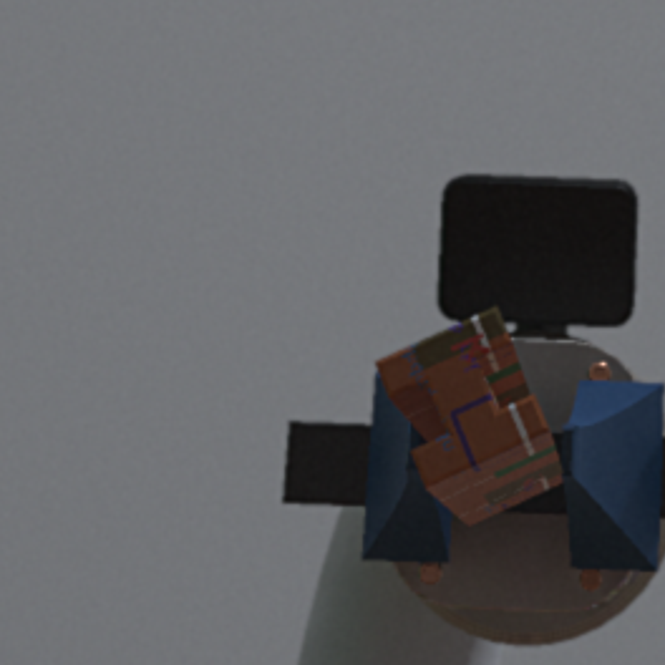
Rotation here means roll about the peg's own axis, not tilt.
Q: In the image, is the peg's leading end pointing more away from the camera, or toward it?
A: Toward

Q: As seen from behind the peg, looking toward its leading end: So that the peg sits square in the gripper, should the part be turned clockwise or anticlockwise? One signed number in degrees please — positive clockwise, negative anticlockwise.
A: -26.6

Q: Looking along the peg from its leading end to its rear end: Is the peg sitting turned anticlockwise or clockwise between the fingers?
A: Anticlockwise
